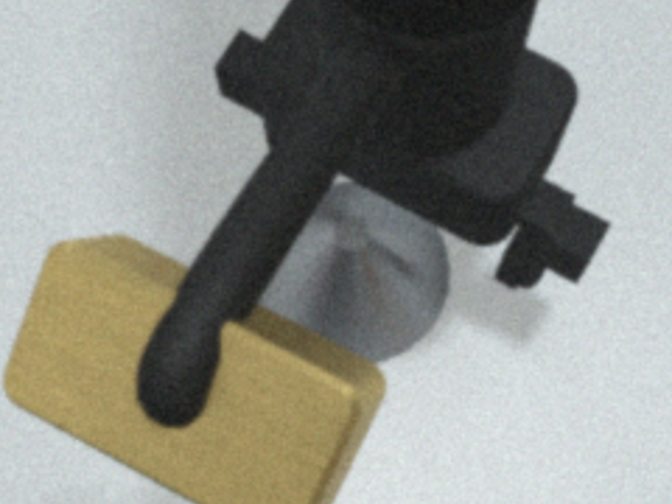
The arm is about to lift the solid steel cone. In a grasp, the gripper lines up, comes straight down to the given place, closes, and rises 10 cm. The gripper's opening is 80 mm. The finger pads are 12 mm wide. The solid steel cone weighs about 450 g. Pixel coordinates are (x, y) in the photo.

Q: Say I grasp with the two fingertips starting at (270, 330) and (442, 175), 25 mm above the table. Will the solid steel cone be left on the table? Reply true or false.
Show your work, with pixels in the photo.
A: Way in: clear.
The fingers overlap it by 13 mm from their tips.
They meet a corner or a slope.
That's too steep for friction to hold.
Answer: true
